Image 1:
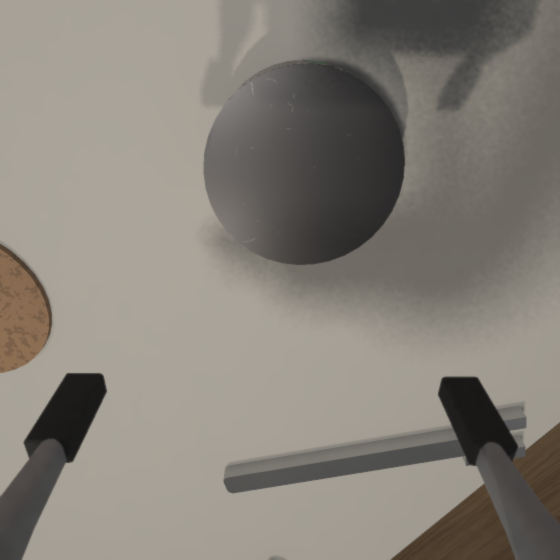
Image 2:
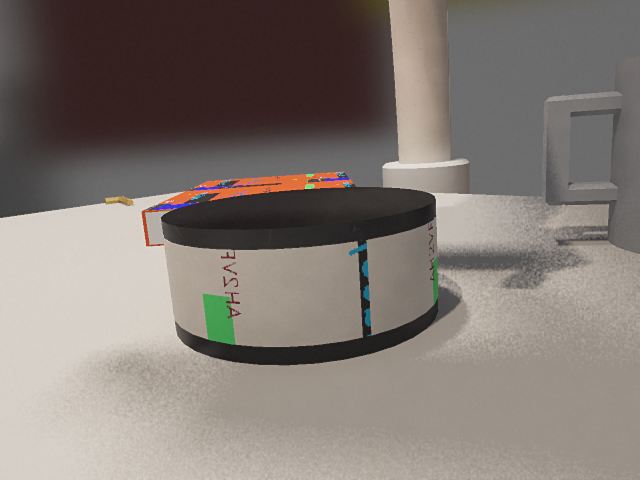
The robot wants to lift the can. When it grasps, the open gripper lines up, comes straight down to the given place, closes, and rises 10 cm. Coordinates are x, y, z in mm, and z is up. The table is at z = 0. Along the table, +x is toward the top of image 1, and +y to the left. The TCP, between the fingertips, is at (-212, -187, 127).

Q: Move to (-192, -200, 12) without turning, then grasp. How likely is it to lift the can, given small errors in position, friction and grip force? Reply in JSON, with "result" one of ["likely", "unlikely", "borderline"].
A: {"result": "likely"}

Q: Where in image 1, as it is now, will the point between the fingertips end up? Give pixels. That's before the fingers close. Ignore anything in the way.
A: (302, 191)

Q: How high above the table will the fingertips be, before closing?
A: 12 mm

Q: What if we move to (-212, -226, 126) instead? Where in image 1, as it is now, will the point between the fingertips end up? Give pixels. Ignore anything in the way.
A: (413, 383)

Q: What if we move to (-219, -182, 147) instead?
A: (256, 460)

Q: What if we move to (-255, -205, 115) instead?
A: (326, 455)

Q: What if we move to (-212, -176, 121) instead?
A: (236, 372)

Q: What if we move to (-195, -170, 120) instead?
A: (213, 318)

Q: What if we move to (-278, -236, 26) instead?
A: (366, 351)

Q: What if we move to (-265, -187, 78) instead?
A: (275, 401)
